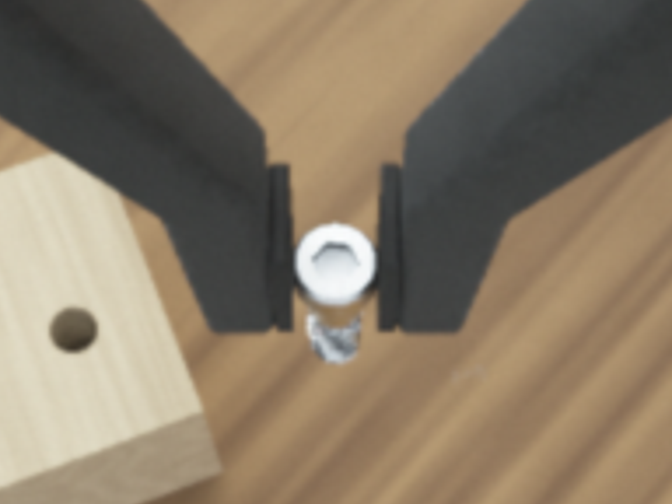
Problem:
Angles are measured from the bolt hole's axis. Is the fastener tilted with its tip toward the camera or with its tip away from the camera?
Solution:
It's tilted 4° with its tip toward the camera.
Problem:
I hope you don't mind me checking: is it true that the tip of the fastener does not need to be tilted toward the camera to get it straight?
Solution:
Yes
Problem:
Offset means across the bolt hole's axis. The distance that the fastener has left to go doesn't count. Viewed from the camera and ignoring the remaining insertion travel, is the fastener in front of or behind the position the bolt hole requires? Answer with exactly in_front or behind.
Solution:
in_front
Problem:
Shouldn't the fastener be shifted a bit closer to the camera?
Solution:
No
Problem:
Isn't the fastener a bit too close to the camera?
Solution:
Yes
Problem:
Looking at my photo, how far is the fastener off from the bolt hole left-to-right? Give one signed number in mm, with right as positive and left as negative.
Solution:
+26.0 mm
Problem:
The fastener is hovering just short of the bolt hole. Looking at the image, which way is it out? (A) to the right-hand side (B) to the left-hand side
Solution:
A
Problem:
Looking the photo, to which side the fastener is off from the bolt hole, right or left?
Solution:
Right
